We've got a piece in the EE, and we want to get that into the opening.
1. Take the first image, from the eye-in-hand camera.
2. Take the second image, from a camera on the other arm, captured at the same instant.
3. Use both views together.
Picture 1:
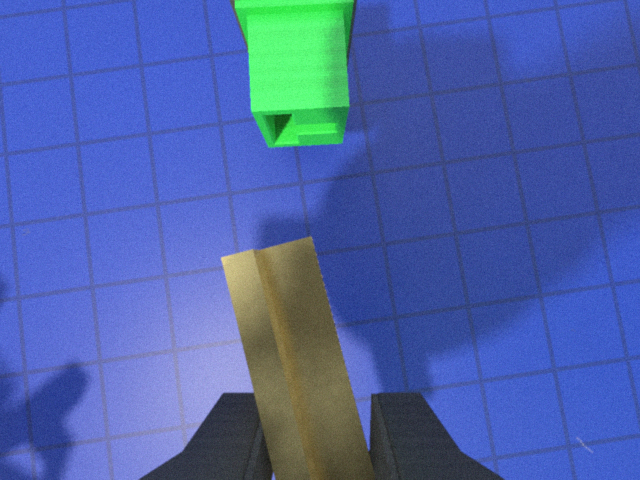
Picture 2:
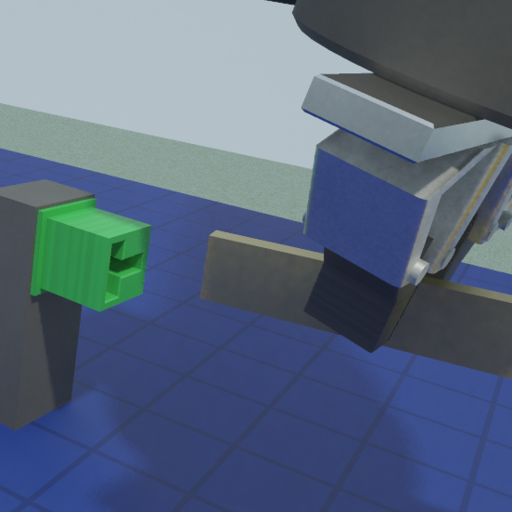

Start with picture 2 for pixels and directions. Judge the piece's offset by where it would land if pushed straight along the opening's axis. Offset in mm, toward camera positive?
11 mm

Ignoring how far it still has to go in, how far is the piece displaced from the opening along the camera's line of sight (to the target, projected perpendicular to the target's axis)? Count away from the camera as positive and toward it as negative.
-11 mm

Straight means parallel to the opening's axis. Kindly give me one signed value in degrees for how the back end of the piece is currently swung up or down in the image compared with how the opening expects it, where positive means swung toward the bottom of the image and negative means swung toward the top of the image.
-5°

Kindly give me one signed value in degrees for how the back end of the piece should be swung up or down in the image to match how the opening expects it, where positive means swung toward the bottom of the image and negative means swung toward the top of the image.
+5°

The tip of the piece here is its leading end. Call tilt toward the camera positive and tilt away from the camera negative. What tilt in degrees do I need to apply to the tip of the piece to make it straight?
-11°

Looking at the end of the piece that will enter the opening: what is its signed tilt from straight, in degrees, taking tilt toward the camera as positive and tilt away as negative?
11°

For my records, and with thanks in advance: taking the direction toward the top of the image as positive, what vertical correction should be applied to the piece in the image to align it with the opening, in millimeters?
-9 mm

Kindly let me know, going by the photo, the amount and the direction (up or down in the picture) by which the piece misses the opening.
Up, 9 mm

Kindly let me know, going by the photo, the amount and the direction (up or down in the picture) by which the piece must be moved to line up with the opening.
Down, 9 mm
